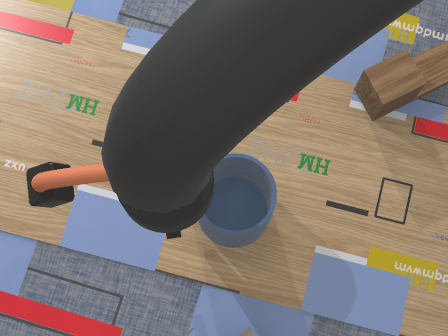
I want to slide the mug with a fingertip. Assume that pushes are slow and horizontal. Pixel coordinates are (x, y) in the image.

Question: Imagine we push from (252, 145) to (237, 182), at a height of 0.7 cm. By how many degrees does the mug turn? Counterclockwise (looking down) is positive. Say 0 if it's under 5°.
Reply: 0
